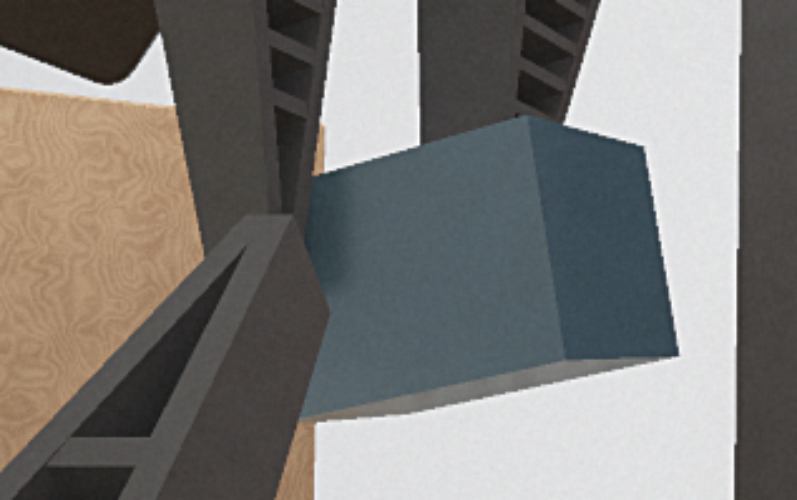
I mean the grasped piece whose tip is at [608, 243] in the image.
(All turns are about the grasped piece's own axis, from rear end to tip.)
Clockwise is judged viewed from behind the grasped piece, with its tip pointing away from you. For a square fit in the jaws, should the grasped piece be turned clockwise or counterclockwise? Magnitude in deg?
13° counterclockwise
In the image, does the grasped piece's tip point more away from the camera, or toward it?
Toward
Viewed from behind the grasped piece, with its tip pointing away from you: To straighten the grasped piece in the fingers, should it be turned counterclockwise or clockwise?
Counterclockwise
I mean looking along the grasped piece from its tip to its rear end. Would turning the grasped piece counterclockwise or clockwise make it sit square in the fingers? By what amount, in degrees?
13° clockwise
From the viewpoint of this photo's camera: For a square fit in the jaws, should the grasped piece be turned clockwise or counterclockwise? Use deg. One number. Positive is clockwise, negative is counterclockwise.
13
